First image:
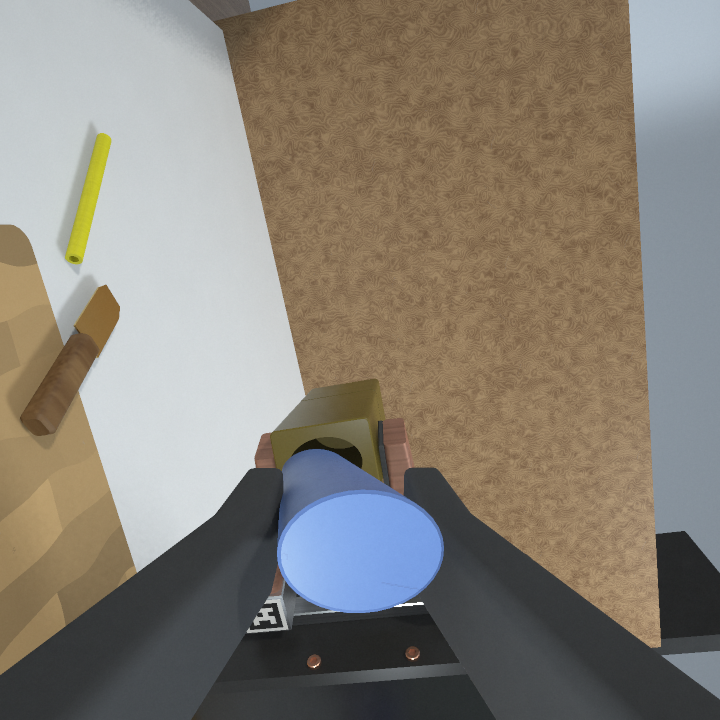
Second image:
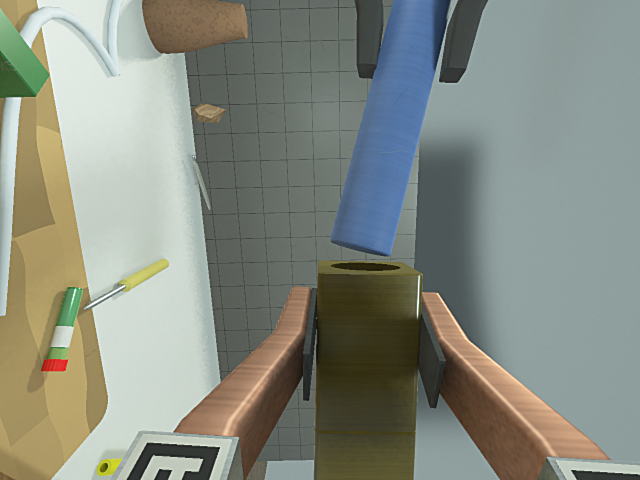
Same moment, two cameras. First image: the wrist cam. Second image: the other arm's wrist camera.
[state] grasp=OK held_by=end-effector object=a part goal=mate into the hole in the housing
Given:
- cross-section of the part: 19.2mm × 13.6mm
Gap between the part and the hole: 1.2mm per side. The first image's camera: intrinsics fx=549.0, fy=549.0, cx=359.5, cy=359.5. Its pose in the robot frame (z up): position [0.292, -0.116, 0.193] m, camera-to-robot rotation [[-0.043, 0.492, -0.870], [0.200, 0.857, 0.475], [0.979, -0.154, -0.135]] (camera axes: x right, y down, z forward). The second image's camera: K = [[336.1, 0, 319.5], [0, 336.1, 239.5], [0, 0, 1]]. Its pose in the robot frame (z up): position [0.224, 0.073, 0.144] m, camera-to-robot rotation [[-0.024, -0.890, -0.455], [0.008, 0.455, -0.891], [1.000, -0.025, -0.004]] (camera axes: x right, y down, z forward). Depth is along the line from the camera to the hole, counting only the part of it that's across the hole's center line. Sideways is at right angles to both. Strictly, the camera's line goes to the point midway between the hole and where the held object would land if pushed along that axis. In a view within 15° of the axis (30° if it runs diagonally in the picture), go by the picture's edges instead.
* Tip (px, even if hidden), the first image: [315, 473]
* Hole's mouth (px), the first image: [325, 464]
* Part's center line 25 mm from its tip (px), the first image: [321, 483]
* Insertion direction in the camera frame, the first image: [0.07, -0.12, 0.99]
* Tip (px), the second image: [359, 248]
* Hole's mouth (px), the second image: [365, 266]
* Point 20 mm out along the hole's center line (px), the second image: [367, 201]
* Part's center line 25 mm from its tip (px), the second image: [378, 172]
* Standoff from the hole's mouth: 5.5 mm
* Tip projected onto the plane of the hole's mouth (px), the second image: [358, 266]
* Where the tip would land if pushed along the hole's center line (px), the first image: [318, 467]
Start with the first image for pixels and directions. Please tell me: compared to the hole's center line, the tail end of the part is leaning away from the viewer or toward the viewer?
Toward
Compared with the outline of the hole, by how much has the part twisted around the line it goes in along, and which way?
Clockwise, 10°.
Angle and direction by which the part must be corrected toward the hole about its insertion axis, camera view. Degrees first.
10° counterclockwise
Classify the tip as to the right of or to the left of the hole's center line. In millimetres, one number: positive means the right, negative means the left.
-1.4
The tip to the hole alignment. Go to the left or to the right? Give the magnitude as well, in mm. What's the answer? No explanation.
1.4 mm right
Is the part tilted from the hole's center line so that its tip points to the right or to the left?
Left
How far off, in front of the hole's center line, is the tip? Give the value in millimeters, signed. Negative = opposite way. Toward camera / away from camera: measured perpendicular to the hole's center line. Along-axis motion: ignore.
-1.7
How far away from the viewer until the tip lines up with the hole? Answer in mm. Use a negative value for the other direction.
-1.7
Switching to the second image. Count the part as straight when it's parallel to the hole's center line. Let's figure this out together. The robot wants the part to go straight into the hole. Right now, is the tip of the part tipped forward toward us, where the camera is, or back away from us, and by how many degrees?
Forward toward us, 13 degrees.
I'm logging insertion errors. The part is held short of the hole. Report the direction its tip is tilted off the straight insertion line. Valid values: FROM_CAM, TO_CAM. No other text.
TO_CAM
